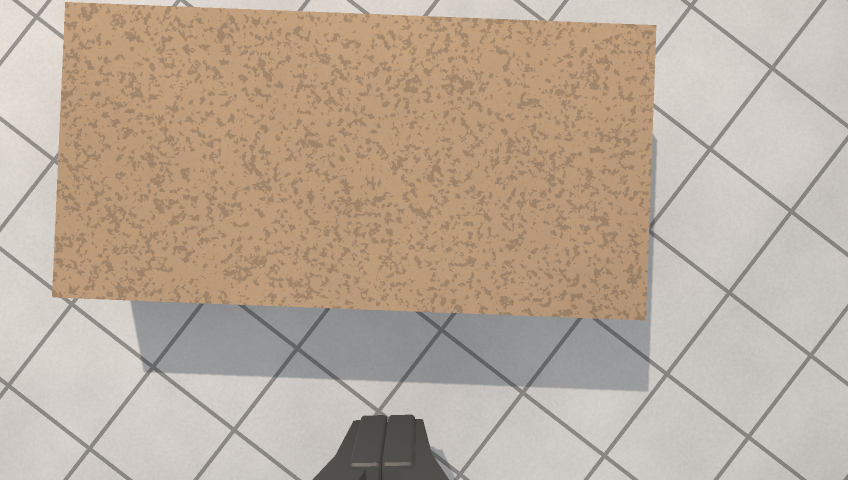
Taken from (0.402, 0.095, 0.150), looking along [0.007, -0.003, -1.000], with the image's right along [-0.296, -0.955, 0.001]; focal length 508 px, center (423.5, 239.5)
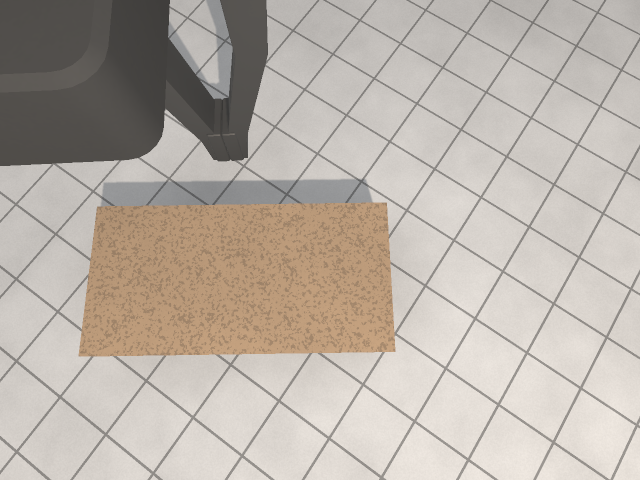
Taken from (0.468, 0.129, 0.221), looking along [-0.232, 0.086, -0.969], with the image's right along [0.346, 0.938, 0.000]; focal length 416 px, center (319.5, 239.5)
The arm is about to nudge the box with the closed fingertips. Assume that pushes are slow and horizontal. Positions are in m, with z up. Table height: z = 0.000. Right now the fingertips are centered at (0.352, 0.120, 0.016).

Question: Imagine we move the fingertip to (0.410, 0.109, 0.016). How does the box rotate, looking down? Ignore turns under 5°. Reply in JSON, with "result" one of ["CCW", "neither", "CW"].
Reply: {"result": "neither"}
